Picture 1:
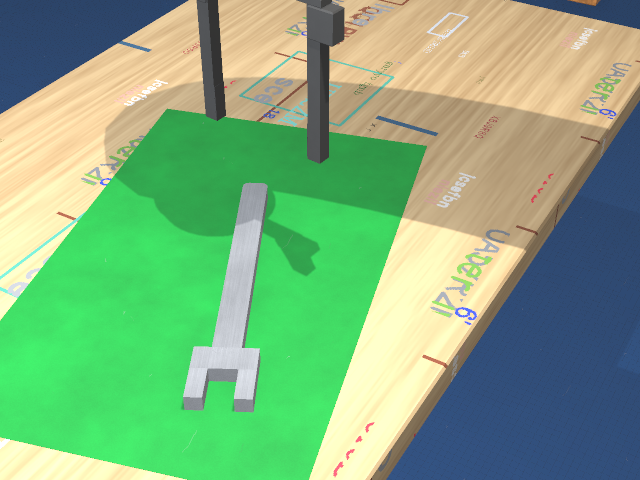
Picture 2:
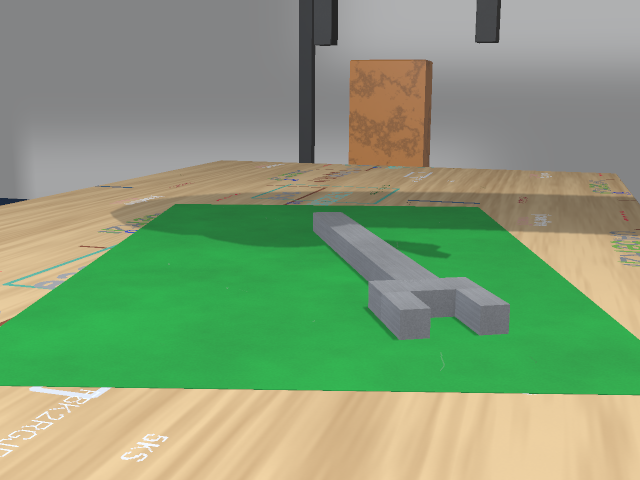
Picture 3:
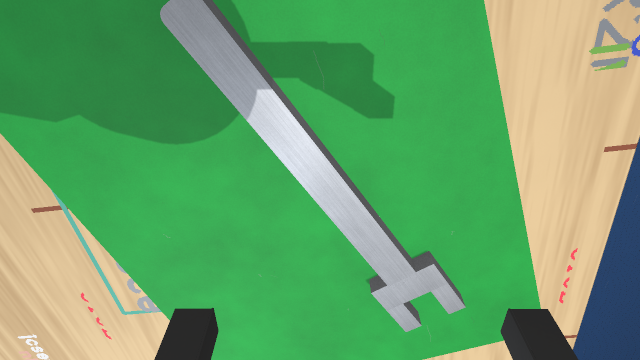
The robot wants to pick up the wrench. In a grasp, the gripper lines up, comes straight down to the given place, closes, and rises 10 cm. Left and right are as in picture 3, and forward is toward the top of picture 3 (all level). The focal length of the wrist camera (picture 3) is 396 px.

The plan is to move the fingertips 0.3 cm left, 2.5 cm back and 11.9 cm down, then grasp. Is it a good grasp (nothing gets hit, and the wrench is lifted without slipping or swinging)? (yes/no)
no

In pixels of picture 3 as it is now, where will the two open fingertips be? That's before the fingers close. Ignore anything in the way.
(263, 182) and (408, 181)

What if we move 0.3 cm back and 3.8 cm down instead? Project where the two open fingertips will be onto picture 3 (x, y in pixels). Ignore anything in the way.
(240, 244) and (463, 244)

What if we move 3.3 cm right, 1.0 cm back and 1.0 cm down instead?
(326, 316) and (585, 316)

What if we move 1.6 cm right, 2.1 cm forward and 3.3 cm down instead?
(276, 198) and (528, 198)
